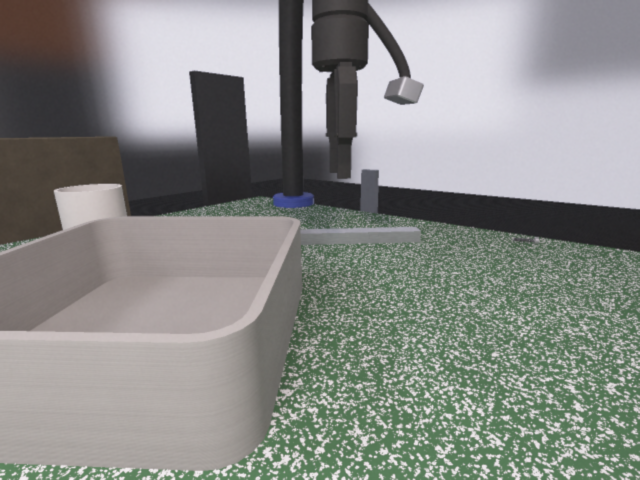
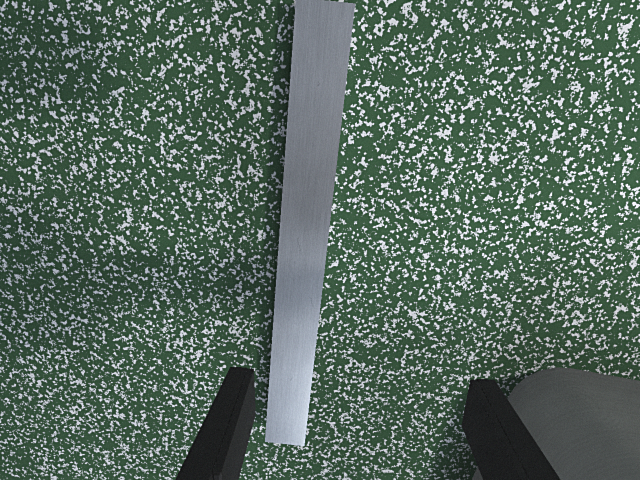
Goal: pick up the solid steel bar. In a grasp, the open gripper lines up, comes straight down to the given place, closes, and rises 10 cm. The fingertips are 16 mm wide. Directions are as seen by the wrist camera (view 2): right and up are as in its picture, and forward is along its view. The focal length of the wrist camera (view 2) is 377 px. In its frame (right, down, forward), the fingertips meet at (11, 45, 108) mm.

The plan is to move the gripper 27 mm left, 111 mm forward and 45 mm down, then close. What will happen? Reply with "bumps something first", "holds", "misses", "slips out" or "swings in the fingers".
swings in the fingers

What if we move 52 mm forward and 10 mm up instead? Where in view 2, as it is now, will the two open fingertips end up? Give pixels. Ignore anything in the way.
(276, 318) and (417, 325)

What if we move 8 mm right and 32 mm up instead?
(282, 282) and (493, 291)

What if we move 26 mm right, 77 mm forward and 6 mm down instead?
(333, 341) and (456, 347)
